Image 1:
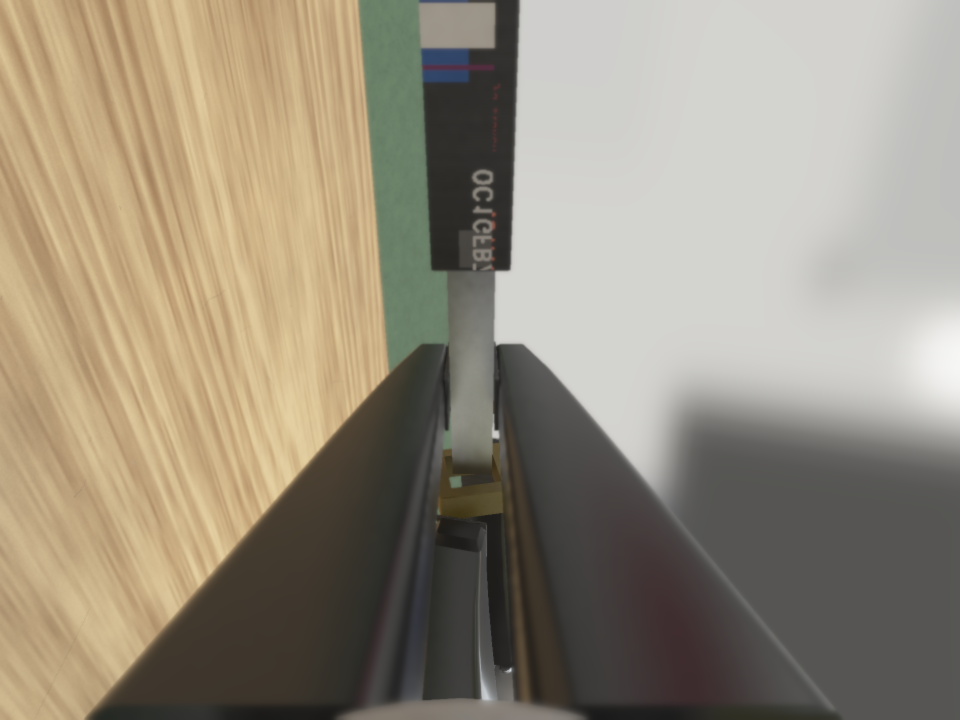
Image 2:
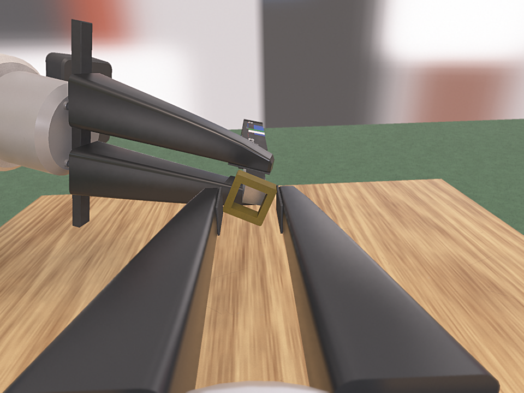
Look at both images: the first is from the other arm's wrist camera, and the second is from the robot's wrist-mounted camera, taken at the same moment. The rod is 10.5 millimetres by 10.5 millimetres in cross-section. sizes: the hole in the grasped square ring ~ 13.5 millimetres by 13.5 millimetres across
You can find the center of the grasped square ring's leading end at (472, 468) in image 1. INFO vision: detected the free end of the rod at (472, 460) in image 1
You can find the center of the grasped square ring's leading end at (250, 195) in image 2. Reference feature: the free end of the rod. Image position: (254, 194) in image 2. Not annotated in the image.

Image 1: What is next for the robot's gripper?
Swing the grasped square ring's back end 5 deg away from the viewer, pivoting on its leading end. Roll it 11 deg anticlockwise, as seen from its back end. Shift the grasped square ring 1.9 mm away from the viewer. Then guide it straight on.
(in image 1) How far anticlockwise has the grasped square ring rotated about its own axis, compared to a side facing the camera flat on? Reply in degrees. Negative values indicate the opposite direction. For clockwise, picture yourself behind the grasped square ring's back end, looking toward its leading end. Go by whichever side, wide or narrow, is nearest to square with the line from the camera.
-10
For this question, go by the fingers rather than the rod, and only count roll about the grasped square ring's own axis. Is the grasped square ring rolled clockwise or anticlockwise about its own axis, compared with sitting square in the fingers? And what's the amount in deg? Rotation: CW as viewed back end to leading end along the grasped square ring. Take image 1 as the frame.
23 deg clockwise
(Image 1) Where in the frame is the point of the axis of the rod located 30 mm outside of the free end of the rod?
(472, 533)
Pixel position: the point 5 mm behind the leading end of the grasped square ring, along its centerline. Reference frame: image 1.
(472, 482)
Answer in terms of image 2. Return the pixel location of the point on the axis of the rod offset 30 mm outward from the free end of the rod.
(255, 222)
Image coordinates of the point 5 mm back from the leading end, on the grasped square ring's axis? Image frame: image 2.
(249, 198)
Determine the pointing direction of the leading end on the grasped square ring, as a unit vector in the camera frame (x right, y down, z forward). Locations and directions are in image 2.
[0.06, -0.36, 0.93]
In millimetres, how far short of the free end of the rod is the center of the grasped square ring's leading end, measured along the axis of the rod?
1.2 mm
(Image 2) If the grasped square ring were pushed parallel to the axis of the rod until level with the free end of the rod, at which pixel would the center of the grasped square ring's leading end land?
(250, 194)
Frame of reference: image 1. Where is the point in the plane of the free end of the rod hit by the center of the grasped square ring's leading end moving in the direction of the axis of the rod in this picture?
(472, 465)
